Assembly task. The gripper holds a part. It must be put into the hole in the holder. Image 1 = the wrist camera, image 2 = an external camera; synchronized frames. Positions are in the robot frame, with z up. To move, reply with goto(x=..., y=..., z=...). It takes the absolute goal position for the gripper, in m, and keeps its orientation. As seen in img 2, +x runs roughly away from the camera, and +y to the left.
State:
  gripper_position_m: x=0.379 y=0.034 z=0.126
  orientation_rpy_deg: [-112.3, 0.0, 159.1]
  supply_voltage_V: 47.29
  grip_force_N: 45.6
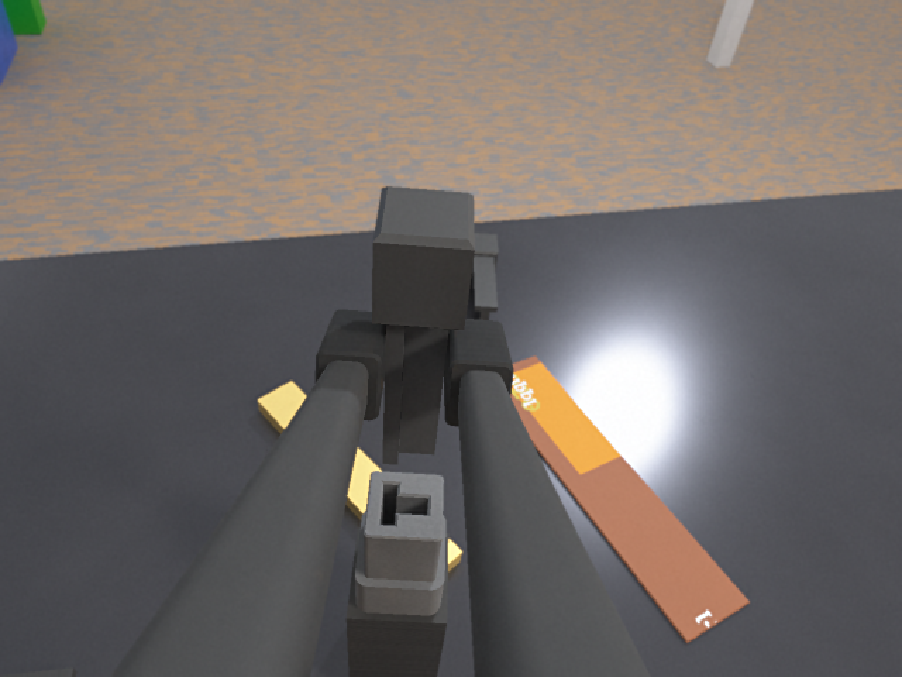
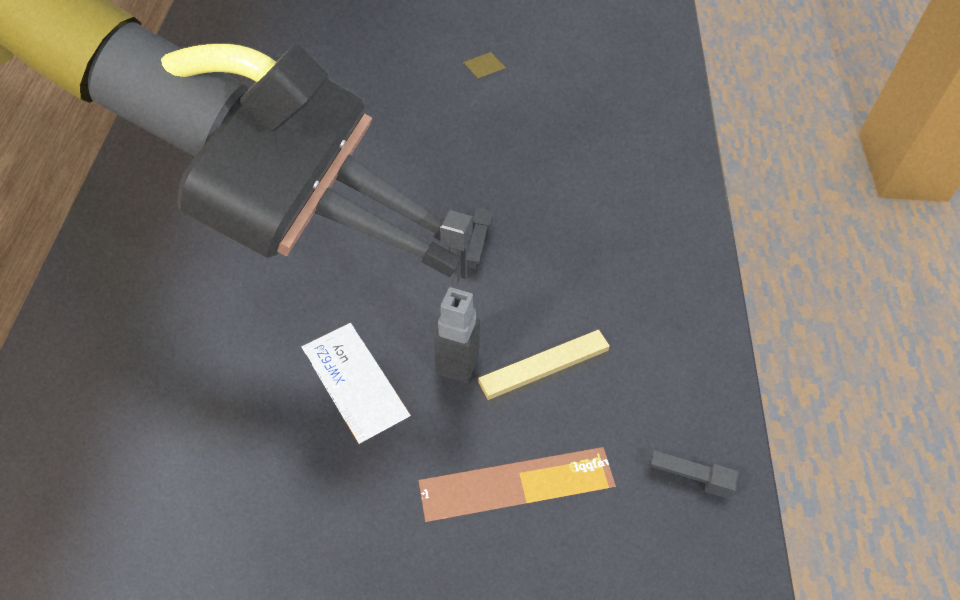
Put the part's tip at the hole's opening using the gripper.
goto(x=0.379, y=0.034, z=0.105)
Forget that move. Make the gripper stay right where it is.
goto(x=0.379, y=0.034, z=0.126)
